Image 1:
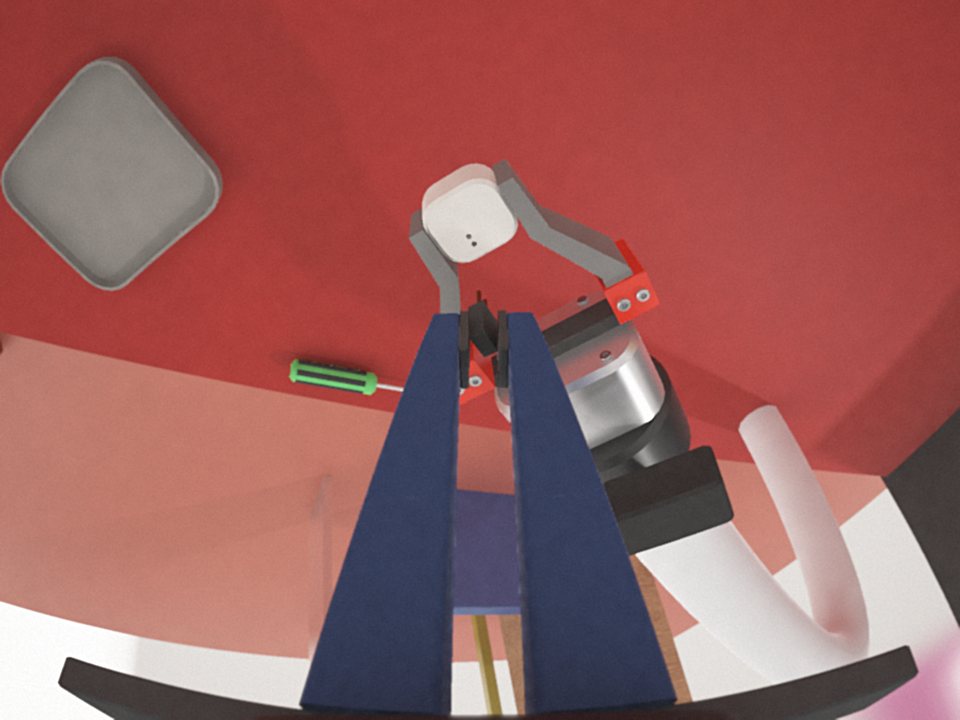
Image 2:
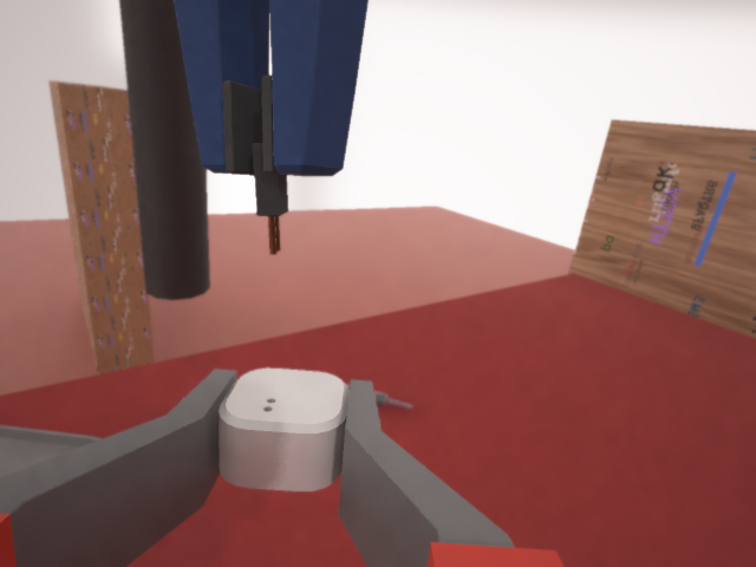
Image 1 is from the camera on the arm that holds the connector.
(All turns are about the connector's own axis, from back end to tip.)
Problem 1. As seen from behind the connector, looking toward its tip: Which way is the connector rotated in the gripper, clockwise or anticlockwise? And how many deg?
Anticlockwise, 29°
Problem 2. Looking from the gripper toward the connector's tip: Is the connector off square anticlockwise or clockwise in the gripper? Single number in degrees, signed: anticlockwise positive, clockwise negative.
29
